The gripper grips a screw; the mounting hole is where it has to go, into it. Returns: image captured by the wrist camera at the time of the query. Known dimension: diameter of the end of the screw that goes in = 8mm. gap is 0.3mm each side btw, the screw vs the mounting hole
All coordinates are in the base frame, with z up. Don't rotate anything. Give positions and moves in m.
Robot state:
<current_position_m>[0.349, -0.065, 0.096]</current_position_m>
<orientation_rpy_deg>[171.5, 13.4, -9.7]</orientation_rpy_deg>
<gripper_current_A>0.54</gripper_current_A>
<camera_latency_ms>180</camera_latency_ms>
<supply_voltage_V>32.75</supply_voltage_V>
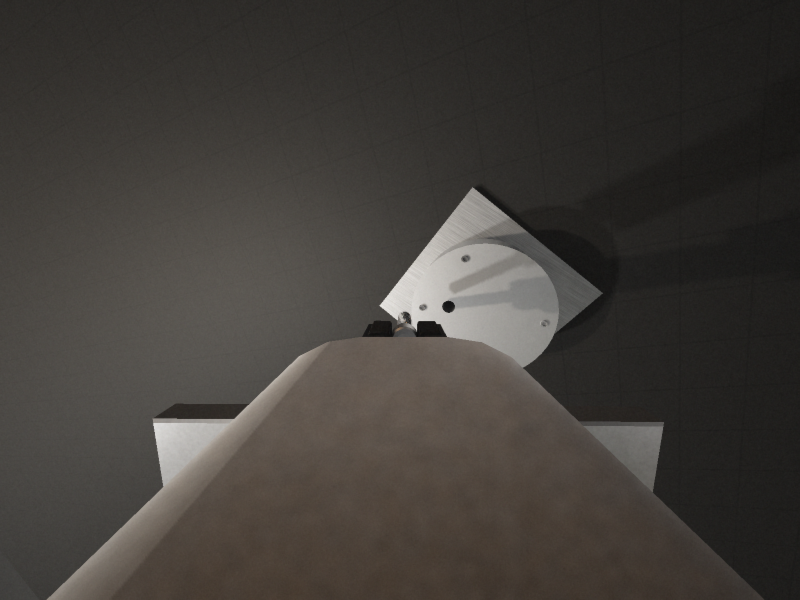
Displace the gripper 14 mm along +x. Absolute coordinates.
[0.363, -0.065, 0.096]

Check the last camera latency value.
180 ms
